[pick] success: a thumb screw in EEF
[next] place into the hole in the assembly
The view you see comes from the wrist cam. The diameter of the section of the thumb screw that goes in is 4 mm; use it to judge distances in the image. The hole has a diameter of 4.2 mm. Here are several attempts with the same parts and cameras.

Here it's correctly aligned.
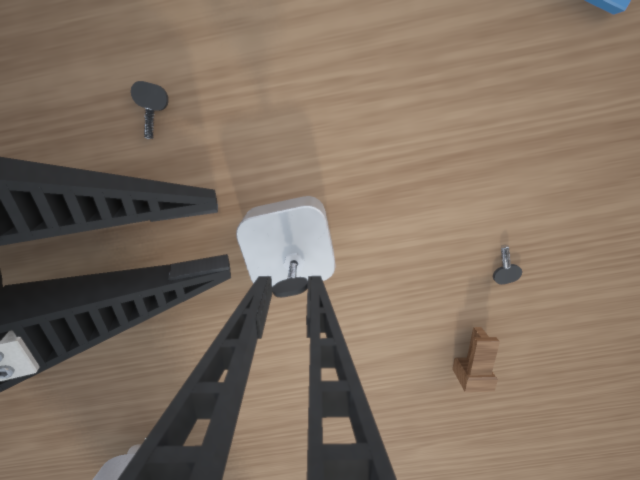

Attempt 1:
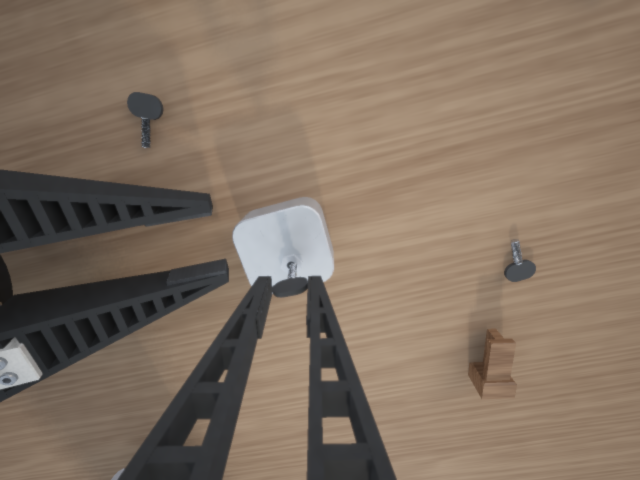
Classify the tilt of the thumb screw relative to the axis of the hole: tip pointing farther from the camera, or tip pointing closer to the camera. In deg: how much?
1 degree closer

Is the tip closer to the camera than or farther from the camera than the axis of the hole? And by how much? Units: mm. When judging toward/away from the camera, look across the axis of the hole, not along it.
0 mm
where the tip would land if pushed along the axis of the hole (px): [293, 266]
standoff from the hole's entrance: 0 mm

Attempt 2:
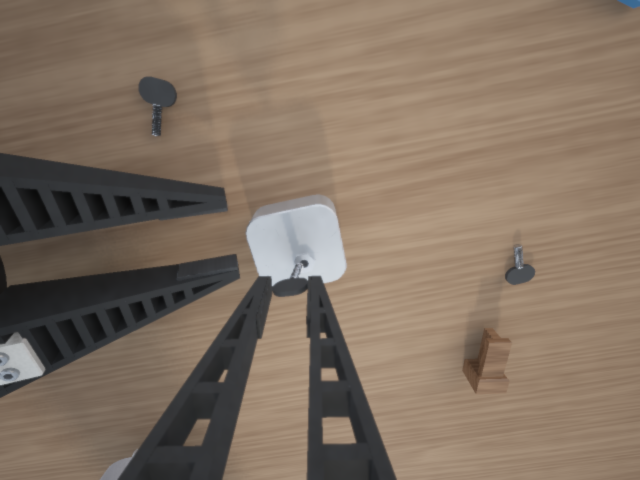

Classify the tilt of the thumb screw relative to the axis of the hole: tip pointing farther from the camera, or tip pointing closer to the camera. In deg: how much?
2 degrees closer

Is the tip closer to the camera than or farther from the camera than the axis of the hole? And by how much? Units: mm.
1 mm farther
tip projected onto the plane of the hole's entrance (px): [299, 266]
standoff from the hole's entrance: 0 mm

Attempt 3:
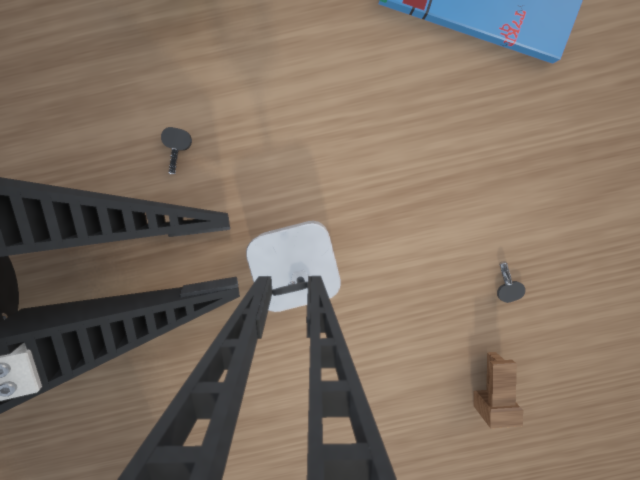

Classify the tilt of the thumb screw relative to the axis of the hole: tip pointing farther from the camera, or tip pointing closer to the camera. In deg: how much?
12 degrees farther
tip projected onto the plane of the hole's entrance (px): [293, 280]
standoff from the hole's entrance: 8 mm

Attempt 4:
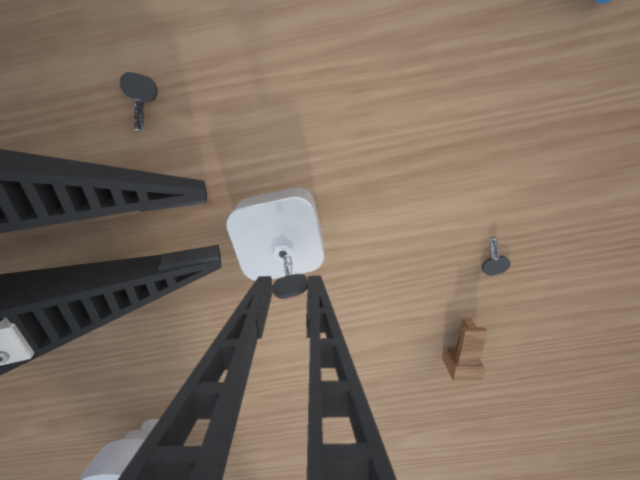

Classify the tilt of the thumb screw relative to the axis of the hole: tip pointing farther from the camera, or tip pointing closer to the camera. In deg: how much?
11 degrees closer

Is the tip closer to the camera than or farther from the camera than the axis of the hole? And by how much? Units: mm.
2 mm closer
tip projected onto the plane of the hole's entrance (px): [288, 251]
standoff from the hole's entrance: 7 mm

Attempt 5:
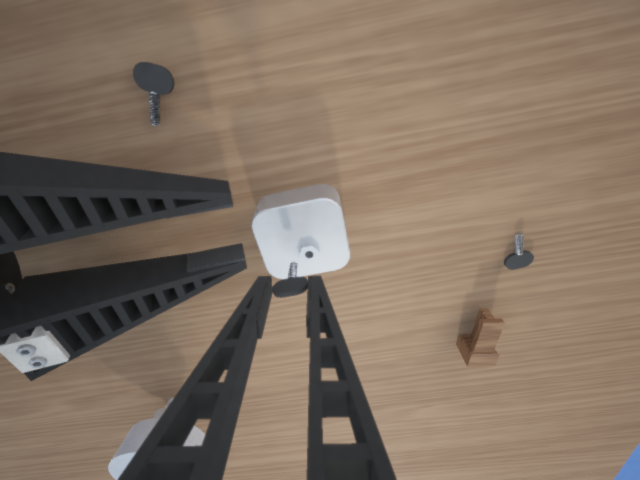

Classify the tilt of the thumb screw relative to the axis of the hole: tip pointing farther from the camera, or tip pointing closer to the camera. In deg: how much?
6 degrees farther

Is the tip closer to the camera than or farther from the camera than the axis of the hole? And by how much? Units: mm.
3 mm farther
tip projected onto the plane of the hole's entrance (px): [294, 258]
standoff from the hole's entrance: 5 mm
